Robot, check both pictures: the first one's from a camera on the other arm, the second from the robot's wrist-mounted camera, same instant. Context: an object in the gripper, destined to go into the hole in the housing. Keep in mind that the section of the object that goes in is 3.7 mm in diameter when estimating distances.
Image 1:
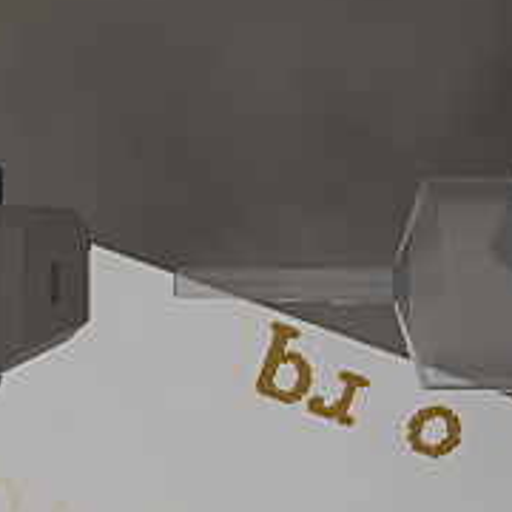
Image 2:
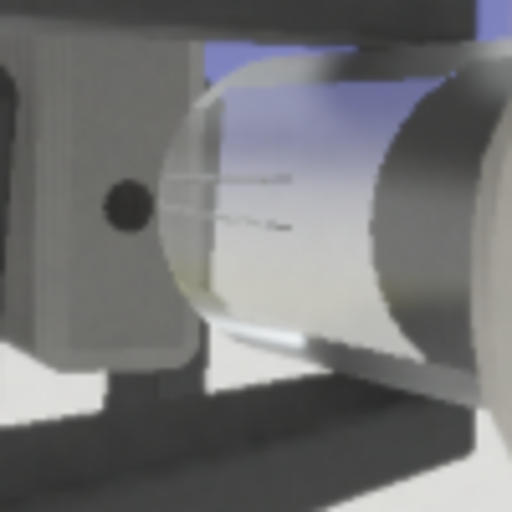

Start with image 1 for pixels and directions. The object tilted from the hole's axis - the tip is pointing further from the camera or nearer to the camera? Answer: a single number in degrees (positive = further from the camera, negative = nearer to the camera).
-3
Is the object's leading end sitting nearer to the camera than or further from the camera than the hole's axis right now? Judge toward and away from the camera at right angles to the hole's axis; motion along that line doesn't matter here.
Further
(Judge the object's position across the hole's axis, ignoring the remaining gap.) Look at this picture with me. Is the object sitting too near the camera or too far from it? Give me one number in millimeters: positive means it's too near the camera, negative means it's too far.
-2 mm
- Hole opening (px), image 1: [55, 283]
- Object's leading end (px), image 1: [174, 282]
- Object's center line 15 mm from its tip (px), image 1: [327, 283]
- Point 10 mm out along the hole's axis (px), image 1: [156, 285]
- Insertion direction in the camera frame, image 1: [-0.96, -0.01, 0.29]
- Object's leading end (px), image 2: [174, 193]
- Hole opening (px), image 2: [128, 206]
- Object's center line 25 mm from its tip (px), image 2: [302, 205]
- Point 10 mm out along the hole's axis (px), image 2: [169, 217]
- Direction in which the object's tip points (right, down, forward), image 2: [-0.49, 0.01, 0.87]
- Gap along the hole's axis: 1.1 cm
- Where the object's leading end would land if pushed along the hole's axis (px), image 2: [127, 182]
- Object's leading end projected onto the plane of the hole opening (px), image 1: [59, 280]
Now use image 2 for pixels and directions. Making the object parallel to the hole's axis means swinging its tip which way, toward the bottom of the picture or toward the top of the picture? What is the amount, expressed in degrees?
Up, 3°
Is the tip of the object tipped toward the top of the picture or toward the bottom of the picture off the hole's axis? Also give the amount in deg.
Down, 3°
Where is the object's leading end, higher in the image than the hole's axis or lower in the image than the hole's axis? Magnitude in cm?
Higher, 0.2 cm
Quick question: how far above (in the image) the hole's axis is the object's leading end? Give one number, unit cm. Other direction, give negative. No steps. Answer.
0.2
